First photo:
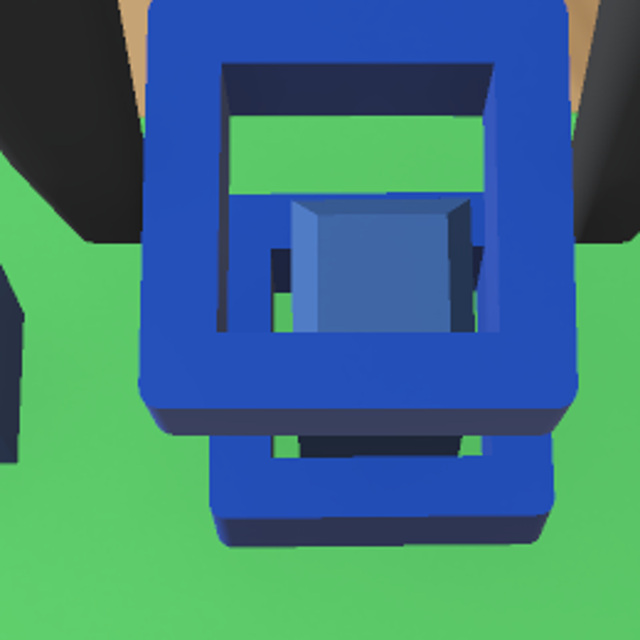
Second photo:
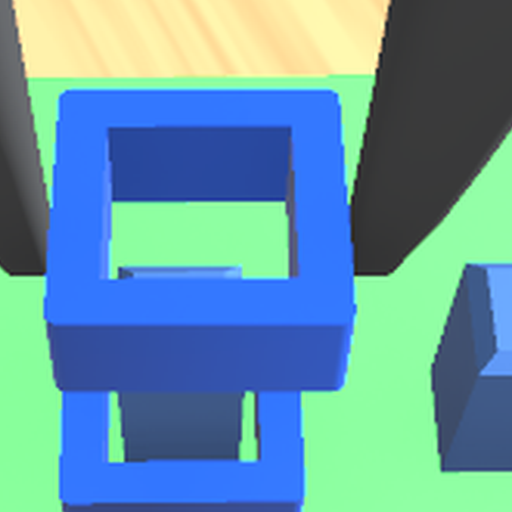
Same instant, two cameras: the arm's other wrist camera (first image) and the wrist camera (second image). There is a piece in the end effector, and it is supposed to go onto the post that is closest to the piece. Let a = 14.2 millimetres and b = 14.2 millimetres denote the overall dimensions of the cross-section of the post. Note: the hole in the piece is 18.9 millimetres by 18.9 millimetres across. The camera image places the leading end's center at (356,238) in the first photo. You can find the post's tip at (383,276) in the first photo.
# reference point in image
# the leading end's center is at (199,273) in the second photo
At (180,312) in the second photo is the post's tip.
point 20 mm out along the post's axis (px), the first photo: (388,183)
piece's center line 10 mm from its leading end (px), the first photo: (357,205)
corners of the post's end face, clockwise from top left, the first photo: (316,214), (447,213), (450,338), (317,339)
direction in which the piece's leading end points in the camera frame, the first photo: [0.00, 0.25, 0.97]
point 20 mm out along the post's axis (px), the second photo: (178,219)
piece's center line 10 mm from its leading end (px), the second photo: (199,215)
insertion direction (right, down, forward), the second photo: [0.00, 0.50, 0.87]
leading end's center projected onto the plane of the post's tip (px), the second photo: (199,312)
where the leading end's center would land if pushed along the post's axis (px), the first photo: (356,277)
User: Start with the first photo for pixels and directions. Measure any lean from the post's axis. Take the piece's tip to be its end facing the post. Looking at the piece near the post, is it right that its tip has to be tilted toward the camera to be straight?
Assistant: Yes
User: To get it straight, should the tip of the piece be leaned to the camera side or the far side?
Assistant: Lean it 6° to the camera side.
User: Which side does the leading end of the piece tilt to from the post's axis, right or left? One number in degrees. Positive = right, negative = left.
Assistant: 0
